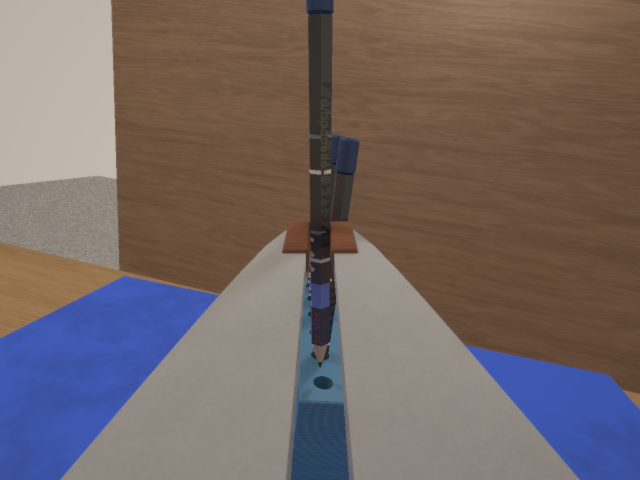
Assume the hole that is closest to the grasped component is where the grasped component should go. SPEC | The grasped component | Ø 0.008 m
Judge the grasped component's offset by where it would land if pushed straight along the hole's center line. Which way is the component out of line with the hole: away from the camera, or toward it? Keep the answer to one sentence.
It is out of line away from the camera.
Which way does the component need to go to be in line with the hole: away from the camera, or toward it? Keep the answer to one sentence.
It needs to go toward the camera.
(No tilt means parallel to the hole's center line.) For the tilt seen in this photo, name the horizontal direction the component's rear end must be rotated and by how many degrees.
Right, 6°
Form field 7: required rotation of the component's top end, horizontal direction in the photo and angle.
Right, 6°
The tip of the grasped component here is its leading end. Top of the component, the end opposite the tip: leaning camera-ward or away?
Camera-ward
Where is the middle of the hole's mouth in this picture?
[323, 382]
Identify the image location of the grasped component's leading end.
[320, 366]
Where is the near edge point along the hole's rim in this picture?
[322, 389]
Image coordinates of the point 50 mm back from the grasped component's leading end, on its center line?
[320, 257]
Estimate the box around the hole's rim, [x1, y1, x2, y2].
[313, 376, 333, 389]
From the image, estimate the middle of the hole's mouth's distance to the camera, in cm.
16.9 cm
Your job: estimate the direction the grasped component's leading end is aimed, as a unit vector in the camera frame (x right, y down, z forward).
[0.00, 0.93, 0.38]
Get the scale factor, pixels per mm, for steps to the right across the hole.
2.4
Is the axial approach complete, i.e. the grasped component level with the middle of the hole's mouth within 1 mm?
no
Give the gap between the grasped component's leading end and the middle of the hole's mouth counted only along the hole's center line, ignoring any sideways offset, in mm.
6.4 mm
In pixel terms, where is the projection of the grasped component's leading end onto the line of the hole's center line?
[325, 369]
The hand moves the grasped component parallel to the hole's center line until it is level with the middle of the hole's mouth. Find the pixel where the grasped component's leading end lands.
[318, 379]
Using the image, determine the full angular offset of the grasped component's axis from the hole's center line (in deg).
9°
